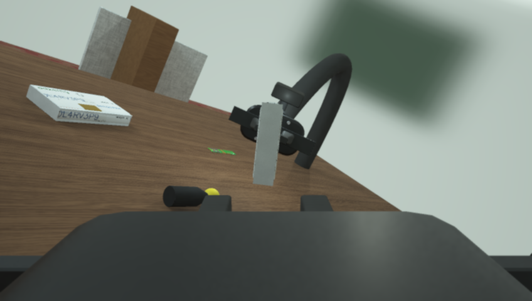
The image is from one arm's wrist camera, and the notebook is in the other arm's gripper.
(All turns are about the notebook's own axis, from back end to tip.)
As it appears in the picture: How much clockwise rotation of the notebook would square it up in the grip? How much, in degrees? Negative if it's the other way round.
+17.3
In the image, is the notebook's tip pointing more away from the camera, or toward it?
Toward
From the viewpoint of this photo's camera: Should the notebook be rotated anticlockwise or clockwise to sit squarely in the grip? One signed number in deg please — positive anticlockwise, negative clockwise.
-17.3
